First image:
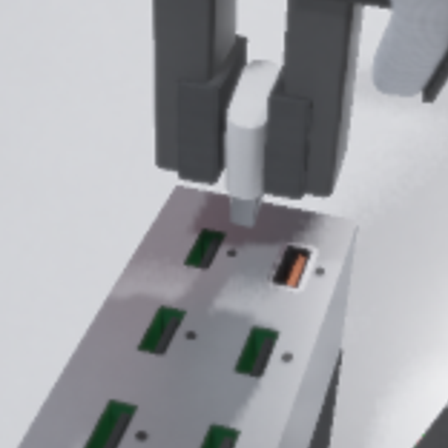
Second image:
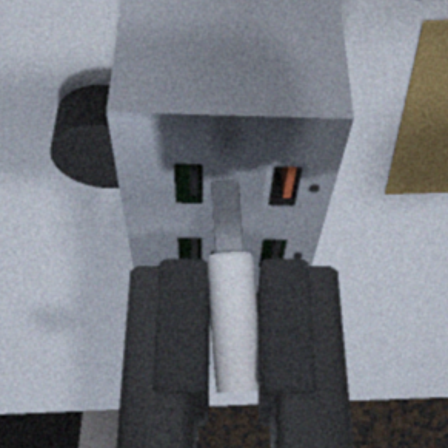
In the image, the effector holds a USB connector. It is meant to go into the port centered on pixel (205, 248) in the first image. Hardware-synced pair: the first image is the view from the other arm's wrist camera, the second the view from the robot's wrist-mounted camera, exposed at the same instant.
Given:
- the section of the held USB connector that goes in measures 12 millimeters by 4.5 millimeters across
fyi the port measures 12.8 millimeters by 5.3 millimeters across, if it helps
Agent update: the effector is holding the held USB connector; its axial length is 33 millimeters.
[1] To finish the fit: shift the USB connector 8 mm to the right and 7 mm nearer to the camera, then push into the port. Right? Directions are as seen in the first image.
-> No. That move goes the wrong way. Tilt the USB connector's rear end 19.8° further from the camera, pivoting on its tip. Roll it 2.0° clockwise, as seen from its rear end. Shift the USB connector 8 mm to the left and 7 mm nearer to the camera. Then guide it straight in.
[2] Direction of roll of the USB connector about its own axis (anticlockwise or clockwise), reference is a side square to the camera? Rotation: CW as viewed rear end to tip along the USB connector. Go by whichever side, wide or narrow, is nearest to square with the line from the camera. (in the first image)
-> Clockwise
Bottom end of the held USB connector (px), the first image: (250, 201)
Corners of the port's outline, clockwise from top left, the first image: (202, 227), (227, 232), (208, 270), (182, 265)
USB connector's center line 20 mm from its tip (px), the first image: (253, 138)
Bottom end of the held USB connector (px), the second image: (224, 190)
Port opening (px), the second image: (188, 184)
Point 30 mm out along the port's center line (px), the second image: (182, 338)
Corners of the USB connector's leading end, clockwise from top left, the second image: (210, 180), (238, 179), (237, 198), (211, 199)
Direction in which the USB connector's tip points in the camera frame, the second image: [-0.07, -0.97, 0.22]
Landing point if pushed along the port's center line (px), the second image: (224, 156)
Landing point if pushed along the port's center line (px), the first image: (248, 230)
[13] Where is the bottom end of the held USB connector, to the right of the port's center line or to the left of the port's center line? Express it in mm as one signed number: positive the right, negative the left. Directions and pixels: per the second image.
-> 6
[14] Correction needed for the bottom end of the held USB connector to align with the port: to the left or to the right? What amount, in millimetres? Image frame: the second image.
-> 6 mm left
